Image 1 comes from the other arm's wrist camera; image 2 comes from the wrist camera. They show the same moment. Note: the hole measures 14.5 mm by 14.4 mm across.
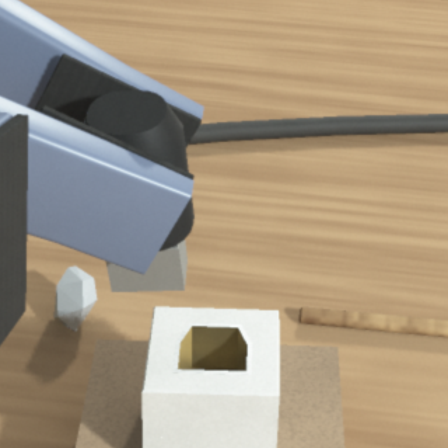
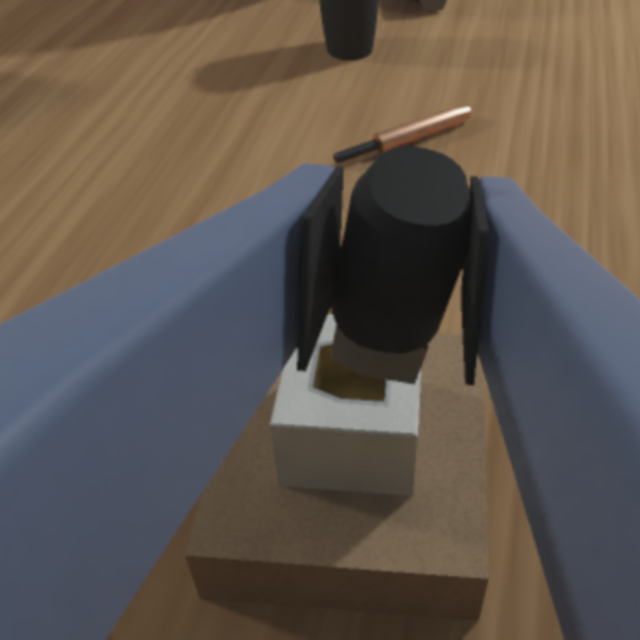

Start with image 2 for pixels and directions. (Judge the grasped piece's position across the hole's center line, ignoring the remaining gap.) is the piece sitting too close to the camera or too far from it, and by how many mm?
too close to the camera, 12.9 mm

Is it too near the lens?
Yes

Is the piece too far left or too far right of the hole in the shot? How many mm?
Right, 4.5 mm

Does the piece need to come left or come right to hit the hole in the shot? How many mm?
Left, 4.5 mm

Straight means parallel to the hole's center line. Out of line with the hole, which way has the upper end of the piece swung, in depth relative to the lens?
Toward the lens

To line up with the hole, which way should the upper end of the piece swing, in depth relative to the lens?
Away from the lens

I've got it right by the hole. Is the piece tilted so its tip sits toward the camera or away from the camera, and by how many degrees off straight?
Tip away from the camera, 6°

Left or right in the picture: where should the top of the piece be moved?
Left

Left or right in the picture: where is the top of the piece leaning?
Right
